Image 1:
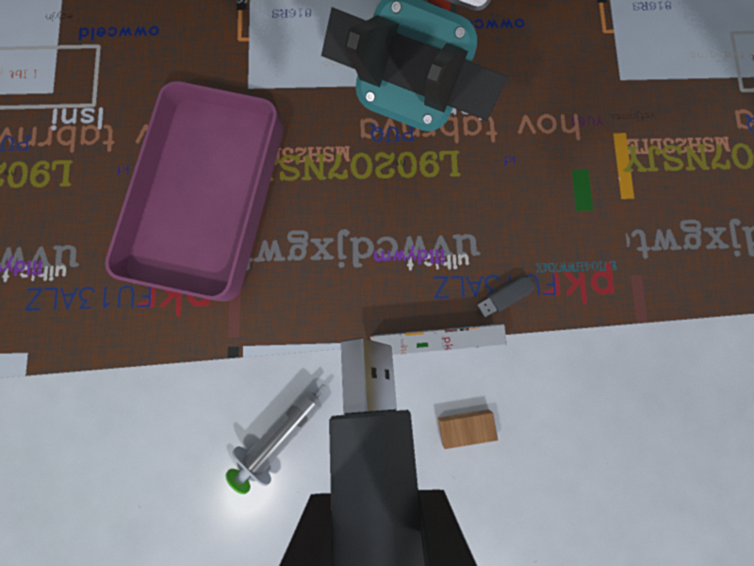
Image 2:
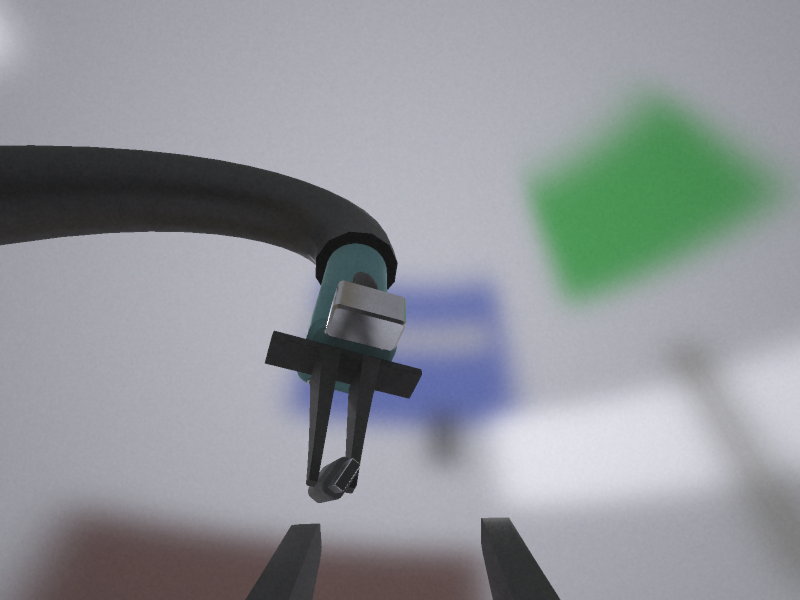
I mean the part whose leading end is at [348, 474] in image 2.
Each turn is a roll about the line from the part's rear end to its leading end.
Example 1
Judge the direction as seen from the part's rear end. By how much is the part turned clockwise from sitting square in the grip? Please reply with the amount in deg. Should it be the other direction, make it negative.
-26
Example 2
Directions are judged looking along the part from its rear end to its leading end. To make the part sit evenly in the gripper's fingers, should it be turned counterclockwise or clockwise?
Clockwise
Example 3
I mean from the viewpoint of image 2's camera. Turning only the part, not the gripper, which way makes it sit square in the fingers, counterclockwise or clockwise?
Counterclockwise
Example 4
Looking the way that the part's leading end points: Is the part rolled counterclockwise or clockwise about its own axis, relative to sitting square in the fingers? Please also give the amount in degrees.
26° counterclockwise
